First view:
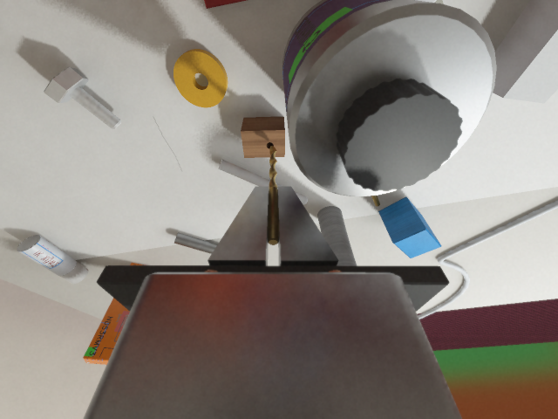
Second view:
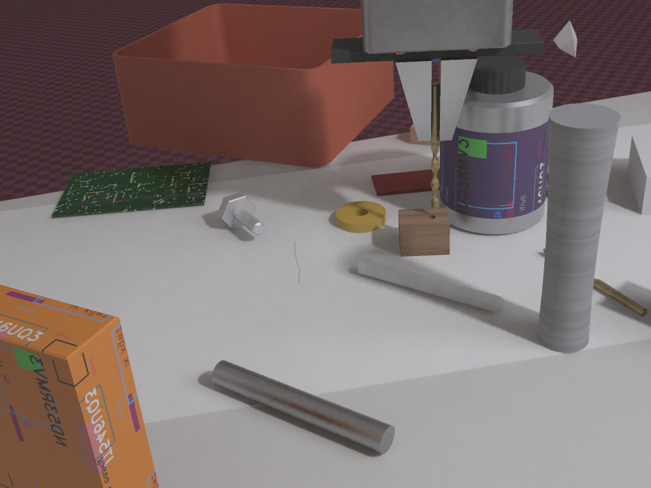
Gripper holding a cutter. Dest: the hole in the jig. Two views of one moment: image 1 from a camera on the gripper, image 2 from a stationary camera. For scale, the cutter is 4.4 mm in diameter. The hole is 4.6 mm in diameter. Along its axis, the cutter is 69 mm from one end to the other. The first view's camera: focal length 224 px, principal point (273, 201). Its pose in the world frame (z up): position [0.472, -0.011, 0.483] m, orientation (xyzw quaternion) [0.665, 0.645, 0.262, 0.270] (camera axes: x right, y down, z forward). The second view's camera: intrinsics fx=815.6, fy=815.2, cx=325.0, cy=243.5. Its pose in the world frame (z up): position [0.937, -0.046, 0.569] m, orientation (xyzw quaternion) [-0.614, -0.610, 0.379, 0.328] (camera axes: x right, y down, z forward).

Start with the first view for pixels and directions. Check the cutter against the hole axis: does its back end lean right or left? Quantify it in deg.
0 degrees
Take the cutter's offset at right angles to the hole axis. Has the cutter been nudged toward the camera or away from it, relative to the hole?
Toward it
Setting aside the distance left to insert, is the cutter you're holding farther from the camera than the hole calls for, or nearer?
Nearer
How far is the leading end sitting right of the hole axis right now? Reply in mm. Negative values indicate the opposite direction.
2.1
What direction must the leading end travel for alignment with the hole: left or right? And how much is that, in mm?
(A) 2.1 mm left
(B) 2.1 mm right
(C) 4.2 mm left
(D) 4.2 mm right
A
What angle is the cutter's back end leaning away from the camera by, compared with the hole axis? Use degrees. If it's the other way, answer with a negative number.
0
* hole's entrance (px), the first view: (270, 145)
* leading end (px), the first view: (273, 148)
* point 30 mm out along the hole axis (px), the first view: (269, 174)
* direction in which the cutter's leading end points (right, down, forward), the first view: [0.00, -0.70, 0.72]
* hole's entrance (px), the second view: (431, 216)
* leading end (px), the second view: (434, 207)
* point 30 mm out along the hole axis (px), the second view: (430, 166)
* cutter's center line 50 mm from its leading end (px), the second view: (434, 120)
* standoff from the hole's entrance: 5.3 mm
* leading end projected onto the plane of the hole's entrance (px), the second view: (434, 215)
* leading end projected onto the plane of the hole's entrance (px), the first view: (273, 143)
